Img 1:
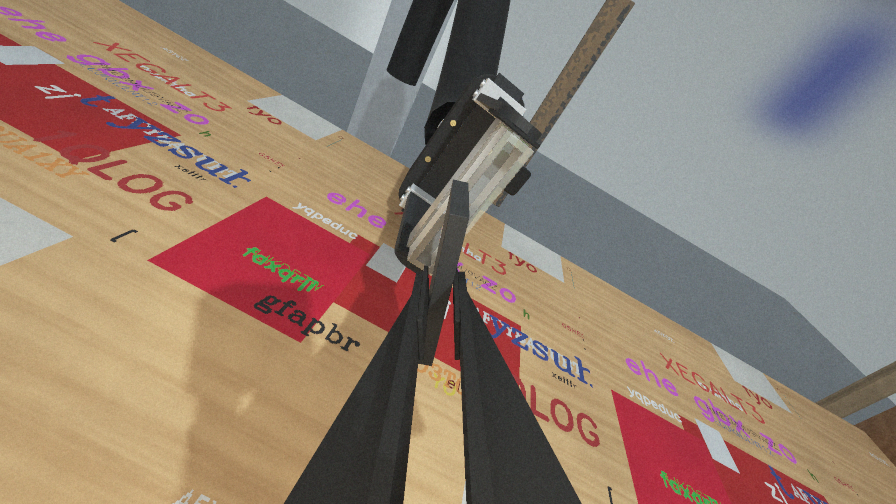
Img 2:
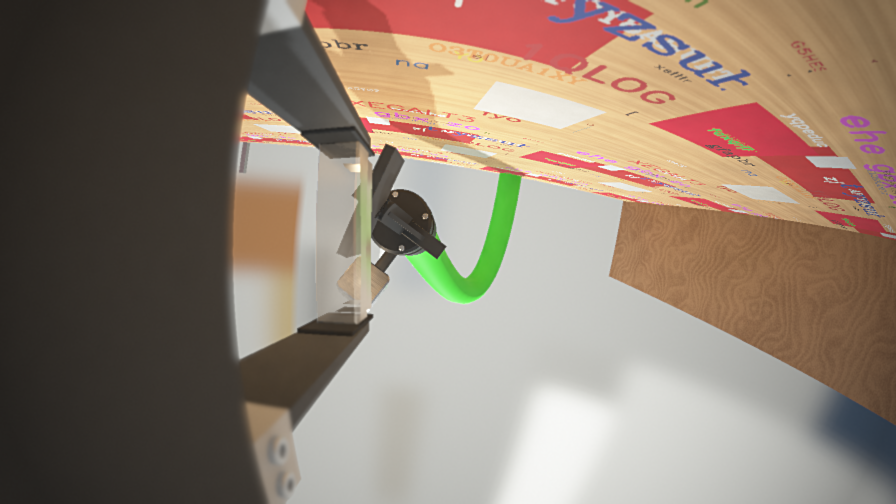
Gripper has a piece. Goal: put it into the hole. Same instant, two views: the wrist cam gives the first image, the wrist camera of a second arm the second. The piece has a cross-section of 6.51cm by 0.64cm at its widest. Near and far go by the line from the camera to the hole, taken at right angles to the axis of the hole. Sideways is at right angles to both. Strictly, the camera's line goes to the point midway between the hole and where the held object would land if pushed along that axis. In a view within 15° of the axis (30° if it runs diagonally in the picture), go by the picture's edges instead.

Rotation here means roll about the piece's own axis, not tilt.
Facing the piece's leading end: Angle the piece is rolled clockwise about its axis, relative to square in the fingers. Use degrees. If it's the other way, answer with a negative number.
-11.7
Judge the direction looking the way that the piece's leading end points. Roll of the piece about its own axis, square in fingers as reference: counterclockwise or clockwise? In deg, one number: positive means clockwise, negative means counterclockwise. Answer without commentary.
11.7
